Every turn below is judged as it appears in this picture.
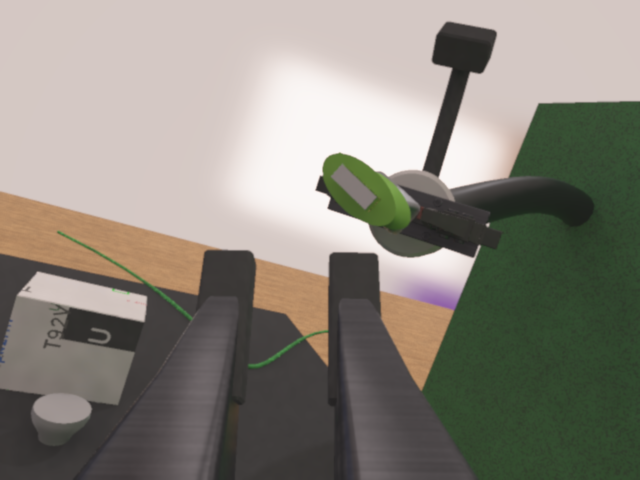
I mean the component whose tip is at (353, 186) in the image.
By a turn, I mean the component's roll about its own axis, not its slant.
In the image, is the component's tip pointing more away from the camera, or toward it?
toward
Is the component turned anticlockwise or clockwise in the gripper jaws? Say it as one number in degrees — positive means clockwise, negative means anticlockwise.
25
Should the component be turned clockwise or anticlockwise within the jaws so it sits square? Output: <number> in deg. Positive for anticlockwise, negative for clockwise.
25
